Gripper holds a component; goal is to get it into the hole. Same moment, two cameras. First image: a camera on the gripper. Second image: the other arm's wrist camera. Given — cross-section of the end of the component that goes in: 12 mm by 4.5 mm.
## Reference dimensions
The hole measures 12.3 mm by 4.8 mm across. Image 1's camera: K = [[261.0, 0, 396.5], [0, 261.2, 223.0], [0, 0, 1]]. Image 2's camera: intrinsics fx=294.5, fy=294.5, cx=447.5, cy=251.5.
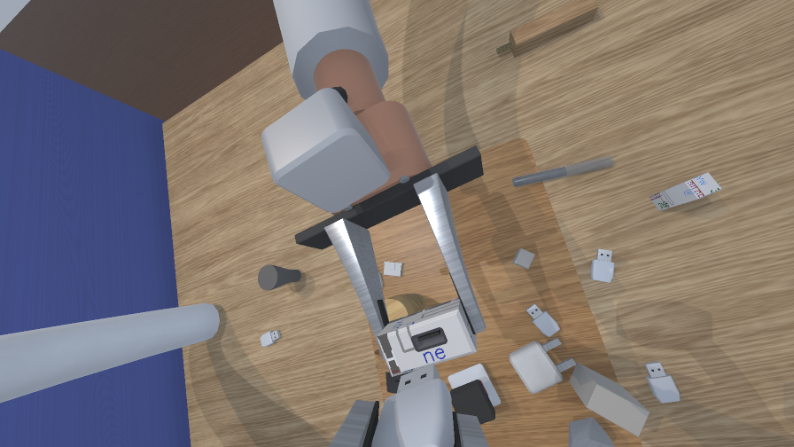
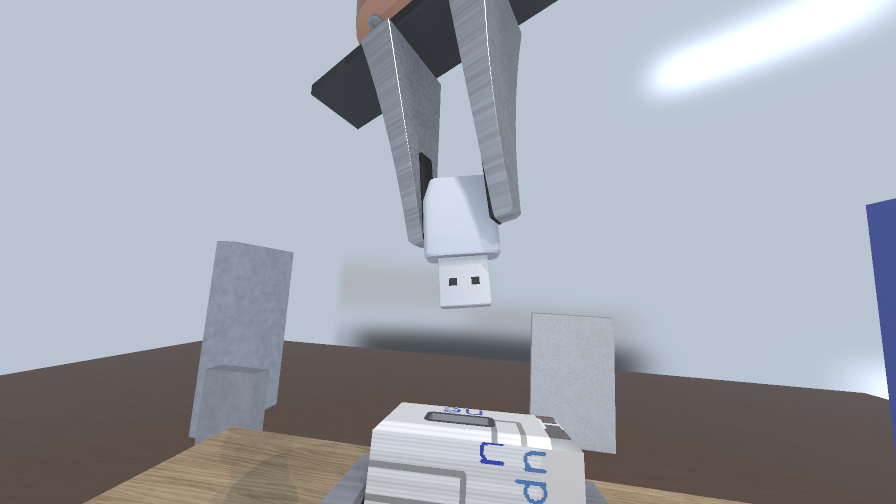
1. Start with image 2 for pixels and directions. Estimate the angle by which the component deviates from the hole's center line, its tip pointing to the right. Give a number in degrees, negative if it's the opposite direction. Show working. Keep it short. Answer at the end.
Tip at [465, 306]
30 mm back along its center line: [458, 193]
If it were straight, that would be at [471, 190]
The difference has a component of 13.3 px to the left
At about 3.79 px/mm, that's 13.3 / 3.79 = 3.5 mm
Its back end leans asin(3.5 / 30) = 7° that way, so its tip points to the right
=> 7

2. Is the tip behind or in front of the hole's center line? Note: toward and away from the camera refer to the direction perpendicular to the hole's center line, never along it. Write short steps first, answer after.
Image 2: tip at [465, 306], hole at [459, 418]
Image 1: tip at [420, 376], hole at [428, 339]
Let g be the gap along the axis, d the offset away from image 2's camera, and s the offset to the right in image 2
s ≈ 0.1 mm
In image 2 it looks 23.1 mm out along the axis: 0.97 g + 0.25 d = 23.1
In image 1 it looks 1.5 mm across the axis (right is positive): 0.72 d - 0.69 s = 1.5
Solving: g = 23.3 mm, d = 2.2 mm
=> behind

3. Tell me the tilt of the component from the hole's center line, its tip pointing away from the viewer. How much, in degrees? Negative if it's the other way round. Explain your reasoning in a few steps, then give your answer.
If it were straight, the component would be seen about 94° from end-on
It's seen about 97° from end-on
Its back end leans 97 - 94 = 3° away from the viewer, so its tip points toward the viewer
=> -3

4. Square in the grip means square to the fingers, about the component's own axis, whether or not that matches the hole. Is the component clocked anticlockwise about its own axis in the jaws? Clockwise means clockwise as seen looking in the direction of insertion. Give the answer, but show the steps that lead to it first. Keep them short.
Across its tip, its midline runs from [440, 308] to [491, 305]
Square in the fingers, that would run from [444, 309] to [489, 304]
So it's rolled about 29° anticlockwise
=> yes

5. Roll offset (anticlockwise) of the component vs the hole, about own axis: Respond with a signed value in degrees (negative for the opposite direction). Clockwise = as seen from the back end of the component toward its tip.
2
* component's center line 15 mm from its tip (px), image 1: [416, 406]
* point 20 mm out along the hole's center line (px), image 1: [419, 364]
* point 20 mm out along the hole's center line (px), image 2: [464, 320]
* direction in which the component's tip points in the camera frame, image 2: [0.05, 0.95, -0.30]
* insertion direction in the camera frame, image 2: [-0.07, 0.97, -0.25]
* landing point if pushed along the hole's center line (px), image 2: [460, 416]
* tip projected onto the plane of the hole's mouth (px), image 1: [431, 344]
